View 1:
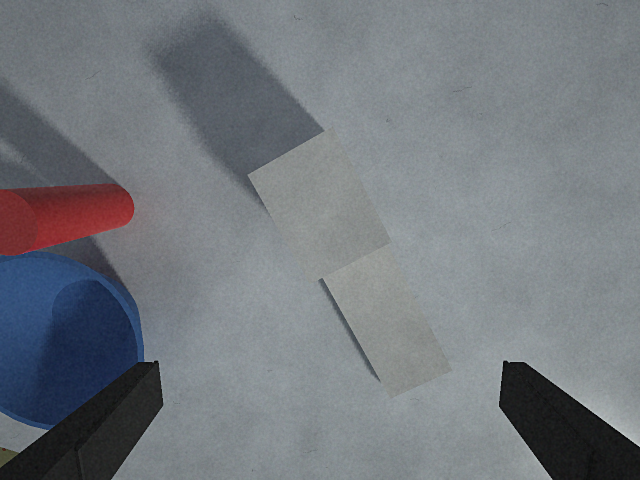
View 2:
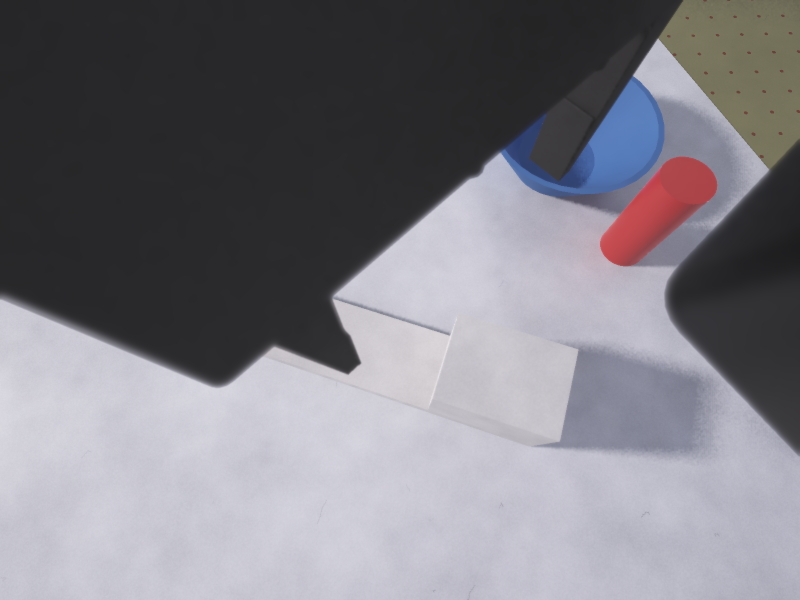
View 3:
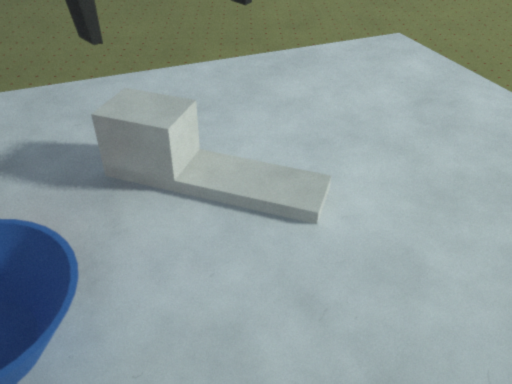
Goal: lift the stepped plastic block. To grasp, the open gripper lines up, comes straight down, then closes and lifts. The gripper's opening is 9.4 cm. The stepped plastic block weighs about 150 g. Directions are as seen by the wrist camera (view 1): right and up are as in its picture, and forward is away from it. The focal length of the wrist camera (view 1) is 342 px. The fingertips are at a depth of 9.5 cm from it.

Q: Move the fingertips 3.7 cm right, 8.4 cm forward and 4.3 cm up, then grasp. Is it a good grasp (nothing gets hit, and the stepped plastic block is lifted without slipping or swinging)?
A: No.

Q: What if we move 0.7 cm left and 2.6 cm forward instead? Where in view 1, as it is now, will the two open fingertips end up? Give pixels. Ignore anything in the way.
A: (175, 352) and (440, 352)

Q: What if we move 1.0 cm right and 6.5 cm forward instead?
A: (245, 325) and (447, 324)

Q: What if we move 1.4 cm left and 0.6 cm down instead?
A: (110, 403) and (448, 404)

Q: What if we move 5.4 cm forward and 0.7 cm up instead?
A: (218, 315) and (434, 314)
